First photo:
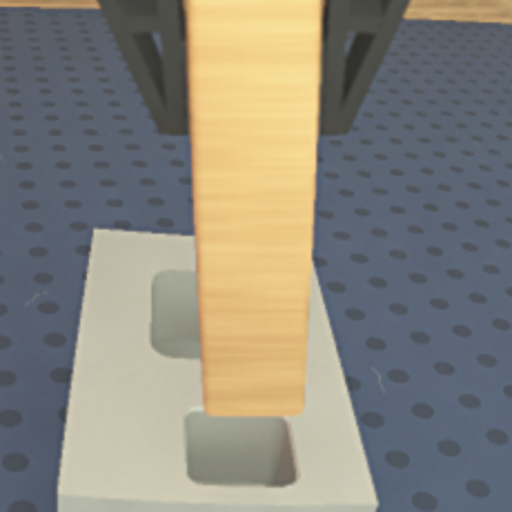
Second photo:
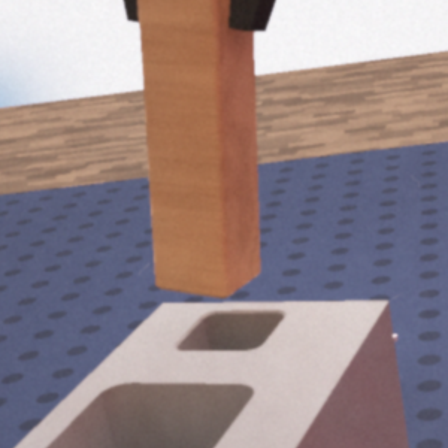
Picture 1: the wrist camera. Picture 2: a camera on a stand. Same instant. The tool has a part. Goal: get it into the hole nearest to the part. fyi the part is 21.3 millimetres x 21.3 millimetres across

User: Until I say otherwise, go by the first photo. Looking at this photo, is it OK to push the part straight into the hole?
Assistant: Not yet. Swing the part's top 6.7 degrees to the right and 5.1 degrees away from the viewer, pivoting on its tip. Turn it 4.7 degrees anticlockwise, as seen from its top. Shift the part 0.0040 m toward the viewer. Then push it straight in.
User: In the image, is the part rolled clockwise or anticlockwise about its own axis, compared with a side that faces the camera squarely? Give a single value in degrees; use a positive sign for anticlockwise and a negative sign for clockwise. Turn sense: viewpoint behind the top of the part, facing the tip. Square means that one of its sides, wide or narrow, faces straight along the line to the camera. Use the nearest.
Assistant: 0.0
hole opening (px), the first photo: (239, 445)
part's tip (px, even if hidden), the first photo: (253, 384)
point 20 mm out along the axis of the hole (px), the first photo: (250, 380)
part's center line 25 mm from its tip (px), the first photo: (253, 297)
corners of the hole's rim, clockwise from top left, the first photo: (184, 407), (286, 411), (299, 485), (187, 482)
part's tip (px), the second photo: (209, 281)
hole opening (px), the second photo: (230, 329)
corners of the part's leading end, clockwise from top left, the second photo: (158, 288), (194, 265), (258, 275), (225, 299)
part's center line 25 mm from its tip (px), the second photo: (204, 188)
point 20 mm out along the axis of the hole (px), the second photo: (217, 260)
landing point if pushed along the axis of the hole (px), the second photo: (220, 335)
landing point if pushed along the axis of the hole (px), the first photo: (245, 434)
